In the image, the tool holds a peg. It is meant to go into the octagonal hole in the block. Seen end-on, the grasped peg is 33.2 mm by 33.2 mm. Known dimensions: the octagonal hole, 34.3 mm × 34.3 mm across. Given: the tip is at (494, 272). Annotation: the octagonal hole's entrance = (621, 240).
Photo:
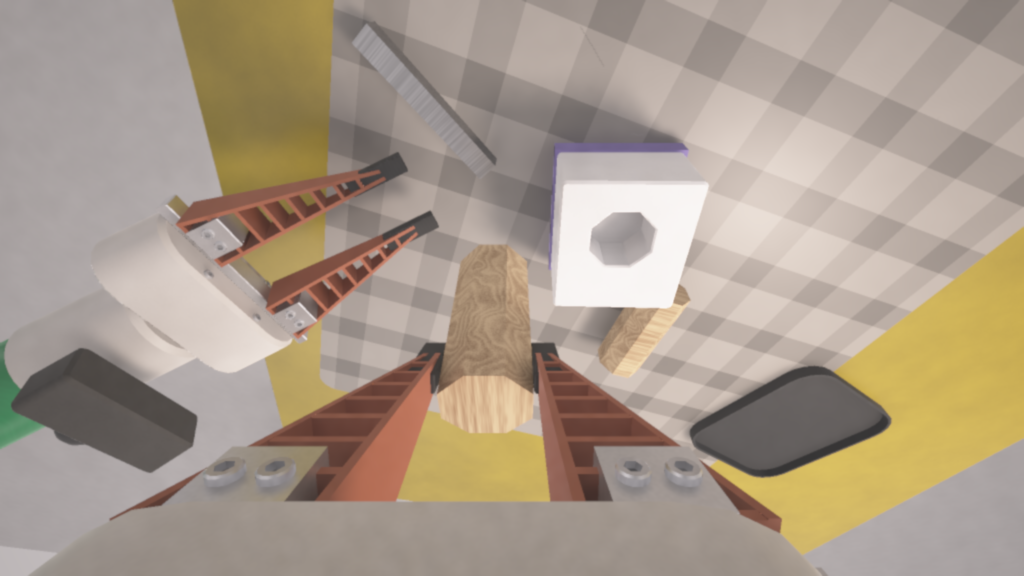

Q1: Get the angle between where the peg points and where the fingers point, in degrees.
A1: 27.5 degrees

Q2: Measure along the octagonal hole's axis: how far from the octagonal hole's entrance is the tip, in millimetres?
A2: 25.7 mm

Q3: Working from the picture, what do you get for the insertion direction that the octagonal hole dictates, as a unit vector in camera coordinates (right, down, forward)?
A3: [0.05, -0.62, 0.78]

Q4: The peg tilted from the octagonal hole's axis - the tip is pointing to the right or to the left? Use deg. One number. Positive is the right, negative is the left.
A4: -2.7

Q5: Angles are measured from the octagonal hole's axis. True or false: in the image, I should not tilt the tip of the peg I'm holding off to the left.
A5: True

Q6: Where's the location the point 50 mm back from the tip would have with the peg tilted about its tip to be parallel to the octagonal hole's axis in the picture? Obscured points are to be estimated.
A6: (484, 343)

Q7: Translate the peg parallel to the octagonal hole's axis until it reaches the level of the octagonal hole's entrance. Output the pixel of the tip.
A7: (497, 245)

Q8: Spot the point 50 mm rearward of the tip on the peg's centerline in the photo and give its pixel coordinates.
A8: (489, 343)

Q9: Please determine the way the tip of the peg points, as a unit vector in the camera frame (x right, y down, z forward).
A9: [0.00, -0.62, 0.79]
